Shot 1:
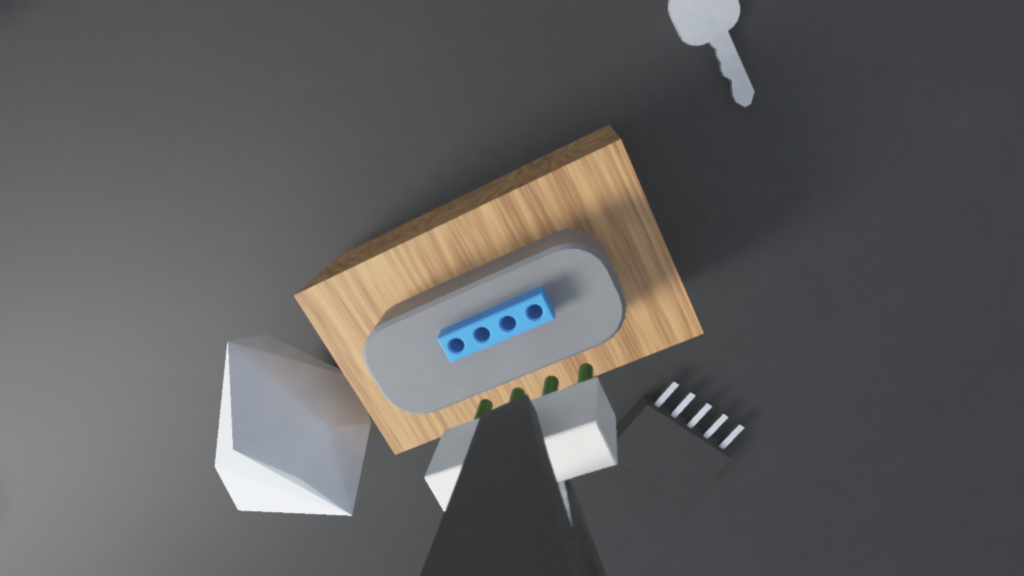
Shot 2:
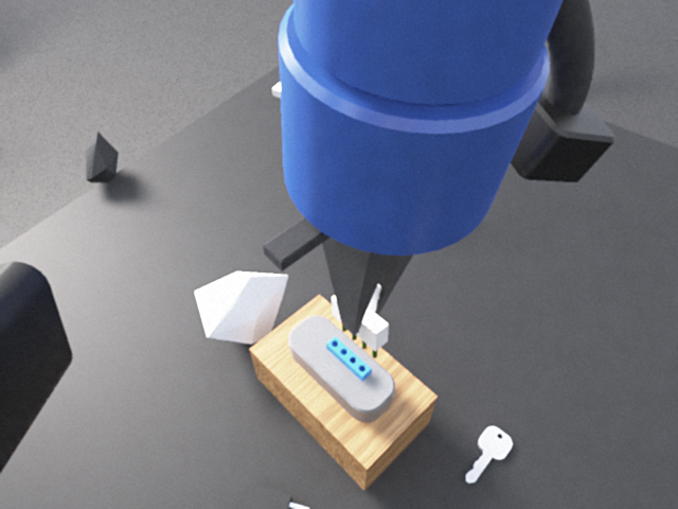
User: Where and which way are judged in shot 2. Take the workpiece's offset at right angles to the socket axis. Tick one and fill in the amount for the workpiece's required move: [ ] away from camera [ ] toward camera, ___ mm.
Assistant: Away from camera, 10.6 mm
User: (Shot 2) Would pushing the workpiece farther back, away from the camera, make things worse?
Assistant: No
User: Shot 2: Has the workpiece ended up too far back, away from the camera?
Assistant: No
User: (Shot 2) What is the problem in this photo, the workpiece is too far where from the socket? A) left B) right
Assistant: B
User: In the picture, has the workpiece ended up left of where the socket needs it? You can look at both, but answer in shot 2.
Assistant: No
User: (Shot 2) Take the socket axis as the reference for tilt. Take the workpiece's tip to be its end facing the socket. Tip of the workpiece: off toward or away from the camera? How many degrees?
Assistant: Toward, 3°
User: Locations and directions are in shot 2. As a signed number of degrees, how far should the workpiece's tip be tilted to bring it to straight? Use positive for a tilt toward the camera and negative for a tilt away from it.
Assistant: -3°
